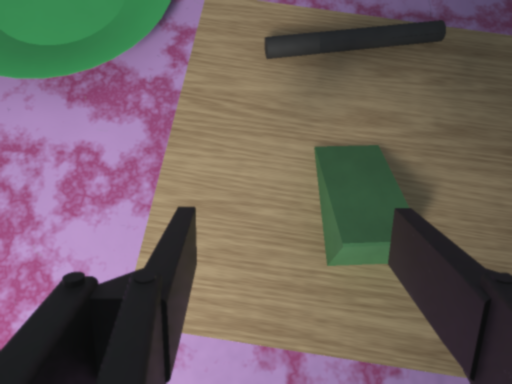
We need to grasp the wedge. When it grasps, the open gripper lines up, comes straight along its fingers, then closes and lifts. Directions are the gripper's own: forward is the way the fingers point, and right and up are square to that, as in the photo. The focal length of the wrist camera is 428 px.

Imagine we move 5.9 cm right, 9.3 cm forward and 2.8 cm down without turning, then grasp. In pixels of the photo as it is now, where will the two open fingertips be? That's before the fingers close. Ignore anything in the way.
(316, 217) and (432, 217)

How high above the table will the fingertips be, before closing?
3.4 cm

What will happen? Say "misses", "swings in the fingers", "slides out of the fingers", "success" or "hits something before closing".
success

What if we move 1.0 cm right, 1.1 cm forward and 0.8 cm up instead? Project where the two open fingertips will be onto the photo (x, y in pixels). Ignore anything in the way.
(227, 203) and (411, 204)

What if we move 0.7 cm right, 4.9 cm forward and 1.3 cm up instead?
(222, 166) and (373, 167)

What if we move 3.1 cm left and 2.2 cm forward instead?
(122, 213) and (295, 214)

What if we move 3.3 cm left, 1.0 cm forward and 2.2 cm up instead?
(102, 166) and (296, 168)

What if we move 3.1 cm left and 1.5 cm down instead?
(110, 274) and (302, 274)

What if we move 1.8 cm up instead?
(195, 186) and (397, 188)

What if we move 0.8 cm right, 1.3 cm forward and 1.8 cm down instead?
(220, 265) and (393, 265)

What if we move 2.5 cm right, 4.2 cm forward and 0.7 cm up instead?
(264, 182) and (418, 183)
